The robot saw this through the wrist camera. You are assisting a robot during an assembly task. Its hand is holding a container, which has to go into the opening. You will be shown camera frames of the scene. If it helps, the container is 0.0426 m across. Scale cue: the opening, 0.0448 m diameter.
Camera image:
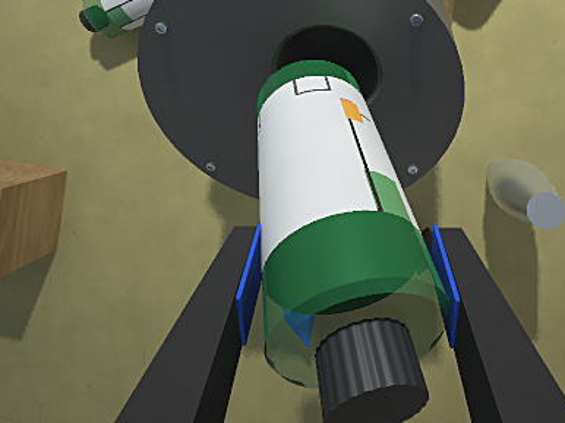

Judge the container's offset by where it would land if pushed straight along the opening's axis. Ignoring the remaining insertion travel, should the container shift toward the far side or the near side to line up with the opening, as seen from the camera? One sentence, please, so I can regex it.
It should shift toward the near side.

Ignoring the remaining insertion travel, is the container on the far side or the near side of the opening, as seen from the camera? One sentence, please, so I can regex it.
It is on the far side.

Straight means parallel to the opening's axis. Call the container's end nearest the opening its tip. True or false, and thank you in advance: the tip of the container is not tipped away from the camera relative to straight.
False

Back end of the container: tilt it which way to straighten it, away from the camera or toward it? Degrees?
Away from the camera, 5.6°

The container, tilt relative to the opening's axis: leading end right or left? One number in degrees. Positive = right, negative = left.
-15.5

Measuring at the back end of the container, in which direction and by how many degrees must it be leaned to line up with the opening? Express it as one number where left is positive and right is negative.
+15.5°

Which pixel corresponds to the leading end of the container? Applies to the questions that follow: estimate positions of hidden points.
[309, 102]

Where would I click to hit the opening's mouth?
[326, 74]

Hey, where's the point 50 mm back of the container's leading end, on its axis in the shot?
[329, 194]

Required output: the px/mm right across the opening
2.3

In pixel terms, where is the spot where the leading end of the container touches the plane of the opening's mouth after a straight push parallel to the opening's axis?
[314, 82]
